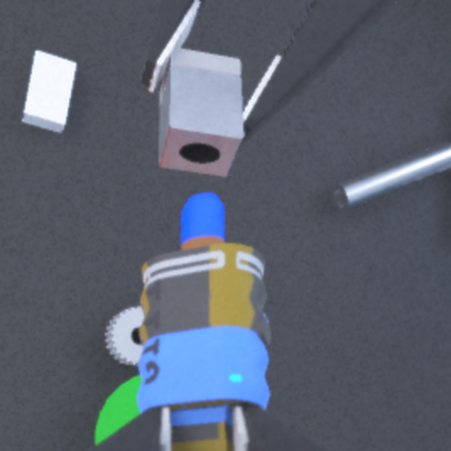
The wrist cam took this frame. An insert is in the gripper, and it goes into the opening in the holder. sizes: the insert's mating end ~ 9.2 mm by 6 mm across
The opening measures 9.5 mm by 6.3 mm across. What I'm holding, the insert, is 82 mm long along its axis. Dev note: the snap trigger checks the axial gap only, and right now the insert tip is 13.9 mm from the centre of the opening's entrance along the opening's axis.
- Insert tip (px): [202, 199]
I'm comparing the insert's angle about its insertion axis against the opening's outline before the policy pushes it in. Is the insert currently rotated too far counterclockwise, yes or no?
Yes.
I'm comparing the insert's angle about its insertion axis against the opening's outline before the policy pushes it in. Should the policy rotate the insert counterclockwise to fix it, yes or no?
No.
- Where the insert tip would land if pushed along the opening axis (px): [201, 148]
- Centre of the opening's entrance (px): [200, 153]
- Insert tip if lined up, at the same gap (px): [200, 204]
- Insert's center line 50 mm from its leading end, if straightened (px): [206, 419]
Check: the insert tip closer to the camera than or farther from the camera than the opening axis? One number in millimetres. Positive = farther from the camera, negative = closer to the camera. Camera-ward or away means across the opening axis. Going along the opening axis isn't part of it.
-1.5
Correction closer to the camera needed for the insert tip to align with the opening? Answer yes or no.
No
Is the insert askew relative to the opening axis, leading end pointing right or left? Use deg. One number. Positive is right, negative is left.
+0.9
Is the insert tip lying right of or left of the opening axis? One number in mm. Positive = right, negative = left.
+0.4
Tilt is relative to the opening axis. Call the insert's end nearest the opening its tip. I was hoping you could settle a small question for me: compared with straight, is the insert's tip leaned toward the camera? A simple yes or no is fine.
Yes
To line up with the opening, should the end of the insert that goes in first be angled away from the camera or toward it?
away
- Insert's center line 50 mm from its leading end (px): [202, 424]
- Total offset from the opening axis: 1.5 mm
